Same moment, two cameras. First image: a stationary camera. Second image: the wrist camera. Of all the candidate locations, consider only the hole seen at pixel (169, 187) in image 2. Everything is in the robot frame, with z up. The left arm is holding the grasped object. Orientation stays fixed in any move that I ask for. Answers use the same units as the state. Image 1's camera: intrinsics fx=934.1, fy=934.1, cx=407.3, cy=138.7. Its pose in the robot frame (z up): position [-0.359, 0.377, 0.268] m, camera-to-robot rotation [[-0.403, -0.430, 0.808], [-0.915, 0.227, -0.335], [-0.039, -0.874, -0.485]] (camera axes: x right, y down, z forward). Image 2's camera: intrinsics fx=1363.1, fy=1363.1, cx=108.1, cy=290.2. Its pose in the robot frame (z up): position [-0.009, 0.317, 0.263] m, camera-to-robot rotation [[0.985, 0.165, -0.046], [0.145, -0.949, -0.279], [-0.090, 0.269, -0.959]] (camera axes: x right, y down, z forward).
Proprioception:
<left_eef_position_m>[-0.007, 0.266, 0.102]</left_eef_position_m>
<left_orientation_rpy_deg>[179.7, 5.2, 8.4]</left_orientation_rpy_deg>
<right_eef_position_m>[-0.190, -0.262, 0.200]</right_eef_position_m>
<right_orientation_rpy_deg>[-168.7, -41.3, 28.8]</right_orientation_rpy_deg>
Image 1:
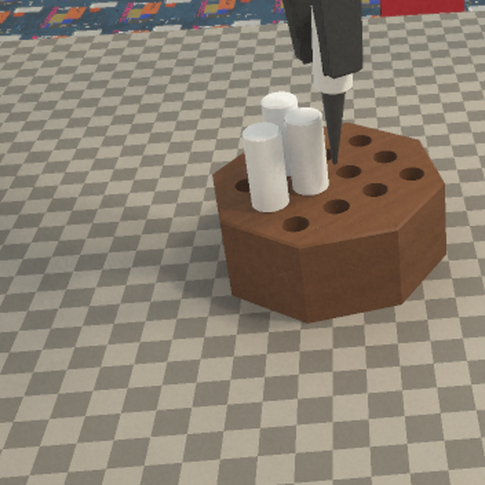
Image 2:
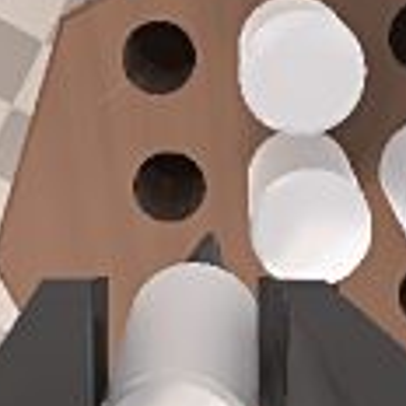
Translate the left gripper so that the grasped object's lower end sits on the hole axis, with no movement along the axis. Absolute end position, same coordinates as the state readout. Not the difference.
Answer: [-0.015, 0.270, 0.102]

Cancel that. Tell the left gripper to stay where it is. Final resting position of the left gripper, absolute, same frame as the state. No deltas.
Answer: [-0.007, 0.266, 0.102]
